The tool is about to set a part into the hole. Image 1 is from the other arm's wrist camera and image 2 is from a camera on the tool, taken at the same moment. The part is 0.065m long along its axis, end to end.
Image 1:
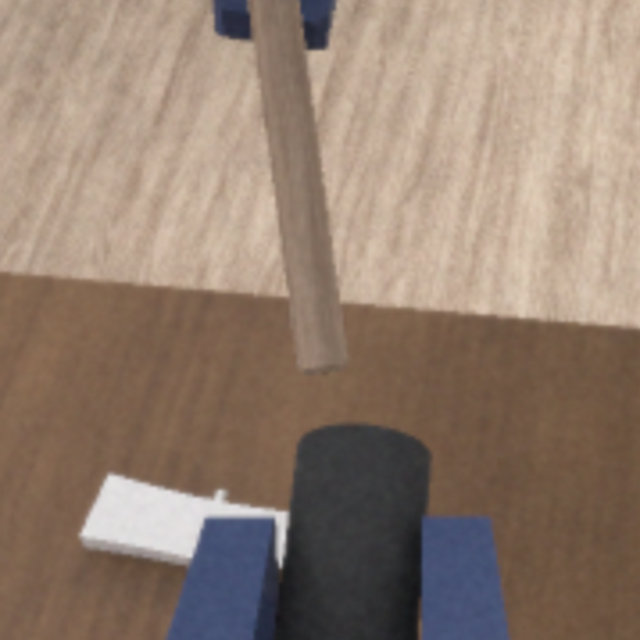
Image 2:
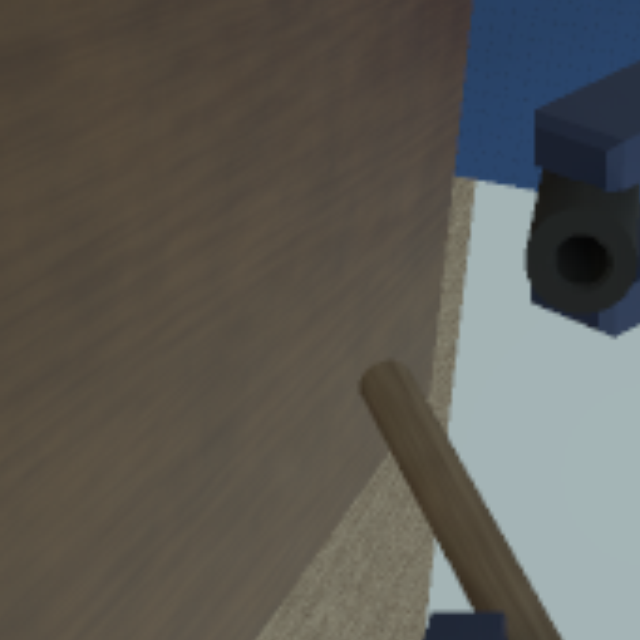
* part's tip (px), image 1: (324, 372)
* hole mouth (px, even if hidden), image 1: (364, 453)
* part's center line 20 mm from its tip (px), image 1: (297, 173)
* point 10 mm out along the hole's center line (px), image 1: (374, 349)
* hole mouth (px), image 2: (581, 262)
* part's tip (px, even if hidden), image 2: (383, 378)
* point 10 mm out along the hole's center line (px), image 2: (576, 301)
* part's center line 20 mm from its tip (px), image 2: (459, 517)
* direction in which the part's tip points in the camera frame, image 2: [-0.43, -0.63, 0.65]
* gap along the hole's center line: 16 mm
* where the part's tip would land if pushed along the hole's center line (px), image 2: (407, 307)
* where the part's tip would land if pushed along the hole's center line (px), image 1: (306, 527)

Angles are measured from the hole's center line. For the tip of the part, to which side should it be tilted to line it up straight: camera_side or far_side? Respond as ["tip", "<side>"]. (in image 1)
["tip", "camera_side"]

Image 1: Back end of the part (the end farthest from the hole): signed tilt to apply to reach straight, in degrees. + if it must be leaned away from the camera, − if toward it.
26°

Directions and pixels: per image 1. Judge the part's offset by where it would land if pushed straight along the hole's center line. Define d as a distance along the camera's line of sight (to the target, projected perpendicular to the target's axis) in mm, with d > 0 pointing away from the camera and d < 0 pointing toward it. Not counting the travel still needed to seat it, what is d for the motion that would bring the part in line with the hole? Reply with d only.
-18

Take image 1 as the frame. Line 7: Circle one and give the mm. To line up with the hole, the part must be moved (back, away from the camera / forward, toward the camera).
Forward, toward the camera, 18 mm

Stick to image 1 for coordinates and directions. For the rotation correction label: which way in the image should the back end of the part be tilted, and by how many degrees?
Right, 14°

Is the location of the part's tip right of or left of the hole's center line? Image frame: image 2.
left

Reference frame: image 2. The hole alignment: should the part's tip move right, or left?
right
